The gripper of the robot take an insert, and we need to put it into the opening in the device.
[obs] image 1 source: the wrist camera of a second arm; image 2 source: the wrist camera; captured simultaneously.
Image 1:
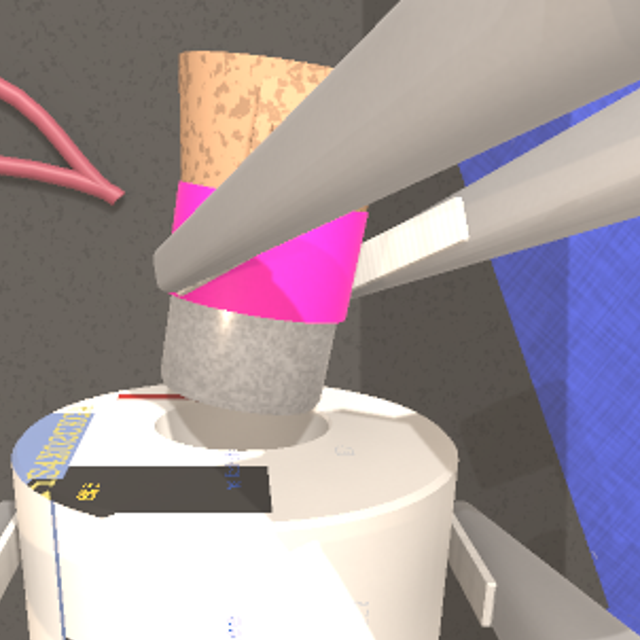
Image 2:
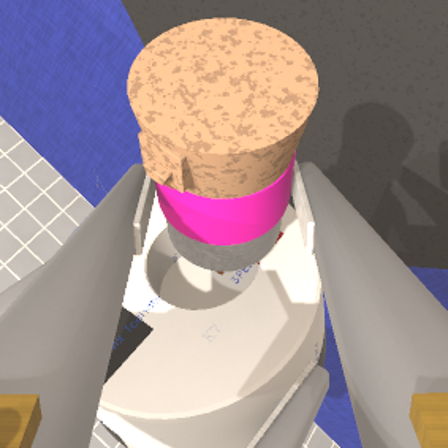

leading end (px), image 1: (239,391)
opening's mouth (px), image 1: (241,420)
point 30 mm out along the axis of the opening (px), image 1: (242,237)
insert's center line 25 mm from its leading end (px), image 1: (264,248)
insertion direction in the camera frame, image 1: [0.01, 0.92, 0.39]
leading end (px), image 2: (223,224)
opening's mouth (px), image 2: (202,256)
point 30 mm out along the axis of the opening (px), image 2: (178,179)
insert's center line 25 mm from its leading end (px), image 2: (223,164)
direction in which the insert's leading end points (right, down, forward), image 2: [0.01, 0.61, 0.79]
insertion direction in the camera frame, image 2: [0.16, 0.66, 0.73]
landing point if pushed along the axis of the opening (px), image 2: (225,229)
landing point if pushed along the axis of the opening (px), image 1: (239,404)

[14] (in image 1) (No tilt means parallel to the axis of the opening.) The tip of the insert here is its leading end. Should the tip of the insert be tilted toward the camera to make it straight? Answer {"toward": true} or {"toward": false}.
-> {"toward": false}

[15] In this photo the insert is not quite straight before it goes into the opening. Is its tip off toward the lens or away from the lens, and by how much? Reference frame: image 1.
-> Toward the lens, 2°

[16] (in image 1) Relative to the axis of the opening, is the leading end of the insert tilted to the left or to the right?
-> left

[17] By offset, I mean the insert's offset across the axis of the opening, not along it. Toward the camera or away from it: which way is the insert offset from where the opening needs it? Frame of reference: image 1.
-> Away

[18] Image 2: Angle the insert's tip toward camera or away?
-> toward

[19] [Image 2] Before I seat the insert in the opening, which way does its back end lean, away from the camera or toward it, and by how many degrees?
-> Toward the camera, by 6 degrees.
